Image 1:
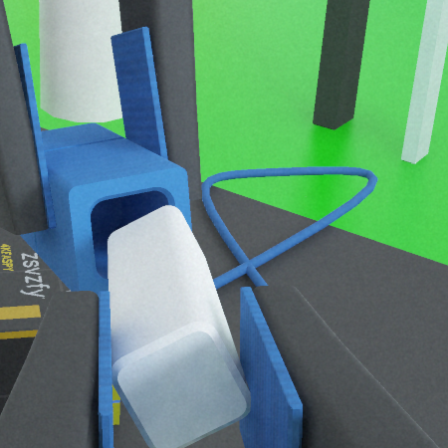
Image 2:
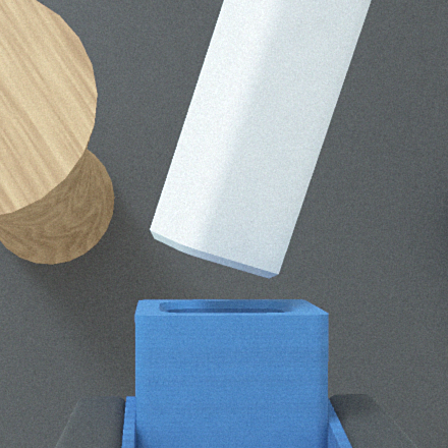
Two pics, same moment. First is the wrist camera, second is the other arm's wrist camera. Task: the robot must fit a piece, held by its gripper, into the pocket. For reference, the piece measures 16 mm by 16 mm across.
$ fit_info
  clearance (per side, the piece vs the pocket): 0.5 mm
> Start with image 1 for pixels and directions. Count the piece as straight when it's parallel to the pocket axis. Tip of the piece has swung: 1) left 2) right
2

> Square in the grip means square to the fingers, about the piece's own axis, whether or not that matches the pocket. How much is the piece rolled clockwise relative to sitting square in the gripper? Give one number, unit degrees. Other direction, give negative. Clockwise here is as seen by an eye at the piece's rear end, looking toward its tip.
-27

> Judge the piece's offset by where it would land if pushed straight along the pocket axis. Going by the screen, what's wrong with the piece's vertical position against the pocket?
It's low

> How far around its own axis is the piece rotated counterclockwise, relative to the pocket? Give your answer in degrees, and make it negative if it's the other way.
22
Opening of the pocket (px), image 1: (134, 236)
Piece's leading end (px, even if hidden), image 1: (156, 252)
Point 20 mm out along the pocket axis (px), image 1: (171, 265)
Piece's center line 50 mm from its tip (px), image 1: (175, 351)
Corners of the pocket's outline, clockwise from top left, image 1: (90, 204), (169, 189), (176, 267), (99, 284)
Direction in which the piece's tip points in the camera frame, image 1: [-0.04, -0.24, 0.97]
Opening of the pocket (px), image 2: (226, 306)
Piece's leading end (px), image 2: (211, 258)
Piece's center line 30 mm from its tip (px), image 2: (278, 54)
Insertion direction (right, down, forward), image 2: [0.00, 1.00, 0.08]
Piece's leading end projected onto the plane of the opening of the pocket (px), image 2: (211, 305)
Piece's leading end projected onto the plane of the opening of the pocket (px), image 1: (144, 242)

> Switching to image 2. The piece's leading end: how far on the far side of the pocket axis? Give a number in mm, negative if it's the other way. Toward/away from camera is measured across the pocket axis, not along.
1.6

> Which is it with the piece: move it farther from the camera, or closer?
Move it closer to the camera, 1.6 mm.

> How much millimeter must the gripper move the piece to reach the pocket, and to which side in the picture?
2.2 mm to the right

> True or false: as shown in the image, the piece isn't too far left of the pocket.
False
